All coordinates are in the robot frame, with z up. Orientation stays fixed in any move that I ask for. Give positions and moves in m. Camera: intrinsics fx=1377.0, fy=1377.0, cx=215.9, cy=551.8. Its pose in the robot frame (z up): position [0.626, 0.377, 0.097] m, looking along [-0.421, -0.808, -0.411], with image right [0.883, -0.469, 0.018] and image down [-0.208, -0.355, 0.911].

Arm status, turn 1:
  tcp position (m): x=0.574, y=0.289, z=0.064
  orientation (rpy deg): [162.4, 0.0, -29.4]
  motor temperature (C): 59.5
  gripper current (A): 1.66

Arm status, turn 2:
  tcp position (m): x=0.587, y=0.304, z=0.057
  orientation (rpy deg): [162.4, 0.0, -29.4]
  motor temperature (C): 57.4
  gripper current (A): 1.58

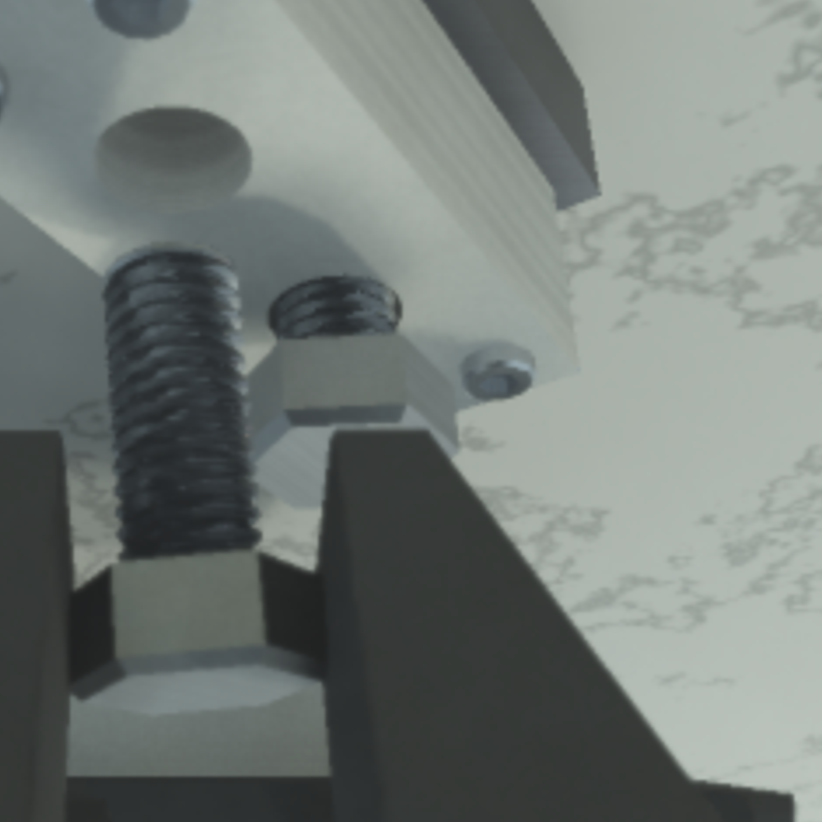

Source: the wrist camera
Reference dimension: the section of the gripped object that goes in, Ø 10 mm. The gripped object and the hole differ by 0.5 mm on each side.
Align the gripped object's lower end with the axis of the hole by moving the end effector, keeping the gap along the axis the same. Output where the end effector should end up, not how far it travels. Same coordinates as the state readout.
x=0.590, y=0.309, z=0.057
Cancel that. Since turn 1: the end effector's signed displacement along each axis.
x=0.013, y=0.015, z=-0.007
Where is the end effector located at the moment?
x=0.587, y=0.304, z=0.057
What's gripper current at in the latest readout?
1.58 A
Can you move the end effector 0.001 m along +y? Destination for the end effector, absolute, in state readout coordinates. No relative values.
x=0.587, y=0.305, z=0.057
